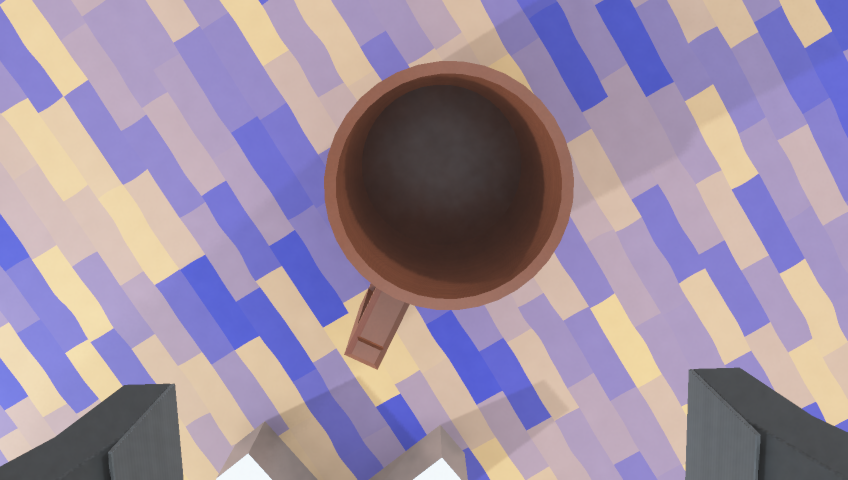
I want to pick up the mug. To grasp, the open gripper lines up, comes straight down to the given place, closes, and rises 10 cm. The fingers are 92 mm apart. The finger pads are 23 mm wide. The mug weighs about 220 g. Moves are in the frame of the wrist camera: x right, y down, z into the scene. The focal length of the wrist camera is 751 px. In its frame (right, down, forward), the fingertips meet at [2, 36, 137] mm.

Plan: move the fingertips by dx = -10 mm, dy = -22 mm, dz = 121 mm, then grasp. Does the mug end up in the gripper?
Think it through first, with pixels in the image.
Open fingertips: [266, 282] and [534, 275]
Their height above the table: 65 mm
Way in: clear.
The fingers overlap it by 32 mm from their tips.
Width at the pads: 51 mm
Once gripped, the pads press on it head-on.
Weight: about 220 g
Center of mass: [436, 189], 26 mm horizontally from the middle of where it's gripped
The pads can hold that.
Answer: Yes
